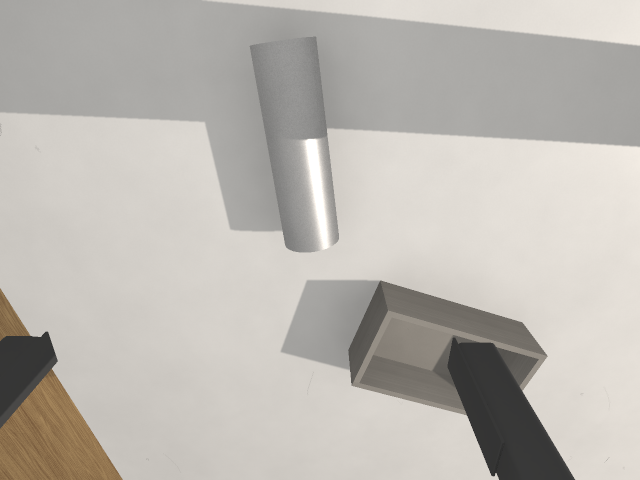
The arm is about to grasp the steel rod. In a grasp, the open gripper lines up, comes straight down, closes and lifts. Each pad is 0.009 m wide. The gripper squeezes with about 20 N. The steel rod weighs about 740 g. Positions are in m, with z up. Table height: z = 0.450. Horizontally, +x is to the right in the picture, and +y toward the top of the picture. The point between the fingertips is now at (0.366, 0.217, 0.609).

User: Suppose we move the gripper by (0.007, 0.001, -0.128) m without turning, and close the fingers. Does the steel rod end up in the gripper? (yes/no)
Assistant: no

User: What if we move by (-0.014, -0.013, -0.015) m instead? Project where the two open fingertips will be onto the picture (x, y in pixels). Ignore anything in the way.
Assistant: (49, 347) and (383, 351)

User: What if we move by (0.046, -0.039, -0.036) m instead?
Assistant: (263, 365) and (530, 369)

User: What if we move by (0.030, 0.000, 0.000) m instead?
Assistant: (173, 346) and (569, 352)

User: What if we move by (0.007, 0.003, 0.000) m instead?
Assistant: (76, 335) and (478, 341)

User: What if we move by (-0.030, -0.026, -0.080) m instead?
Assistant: (109, 277) and (326, 280)

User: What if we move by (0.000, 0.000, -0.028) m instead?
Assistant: (107, 287) and (424, 292)
